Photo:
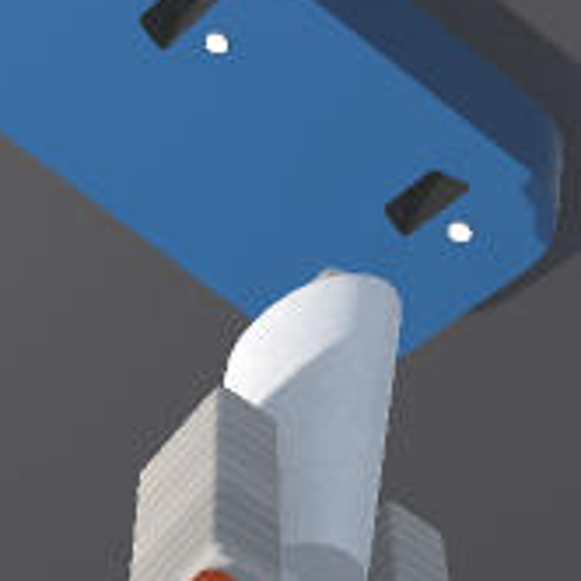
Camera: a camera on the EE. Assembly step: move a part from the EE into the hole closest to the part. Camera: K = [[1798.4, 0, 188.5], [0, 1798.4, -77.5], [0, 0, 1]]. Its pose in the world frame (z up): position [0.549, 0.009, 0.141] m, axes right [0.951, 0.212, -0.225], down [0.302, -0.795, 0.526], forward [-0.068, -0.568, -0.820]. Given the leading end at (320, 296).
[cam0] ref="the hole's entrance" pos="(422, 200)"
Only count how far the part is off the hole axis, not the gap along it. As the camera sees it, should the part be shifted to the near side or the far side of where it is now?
the far side
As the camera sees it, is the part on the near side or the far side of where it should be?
the near side
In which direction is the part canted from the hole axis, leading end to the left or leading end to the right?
left
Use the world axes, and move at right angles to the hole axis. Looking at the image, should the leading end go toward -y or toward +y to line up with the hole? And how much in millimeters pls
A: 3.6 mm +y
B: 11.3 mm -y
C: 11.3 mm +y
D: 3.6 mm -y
D
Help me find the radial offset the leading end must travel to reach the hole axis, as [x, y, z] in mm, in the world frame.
[7.6, -3.6, 0.0]
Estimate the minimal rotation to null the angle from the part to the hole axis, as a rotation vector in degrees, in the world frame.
[0, -2, 0]
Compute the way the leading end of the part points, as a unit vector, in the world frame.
[-0.04, -0.01, -1.00]
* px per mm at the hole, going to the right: 10.7
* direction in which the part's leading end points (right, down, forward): [0.19, -0.53, 0.83]
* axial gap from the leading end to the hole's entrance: 19.9 mm
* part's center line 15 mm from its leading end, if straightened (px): (288, 431)
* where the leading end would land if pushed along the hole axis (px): (355, 148)
